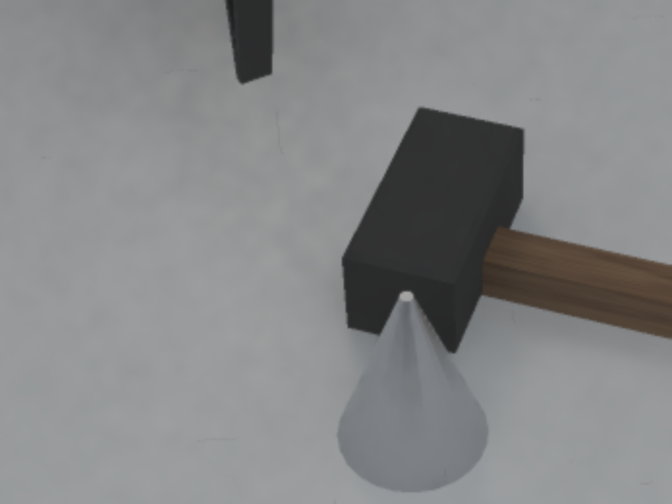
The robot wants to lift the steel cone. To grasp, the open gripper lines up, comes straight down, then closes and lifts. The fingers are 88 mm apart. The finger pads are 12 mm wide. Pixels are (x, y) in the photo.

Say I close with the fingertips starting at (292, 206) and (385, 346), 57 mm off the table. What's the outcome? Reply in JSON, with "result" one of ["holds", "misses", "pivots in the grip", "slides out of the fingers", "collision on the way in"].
{"result": "collision on the way in"}
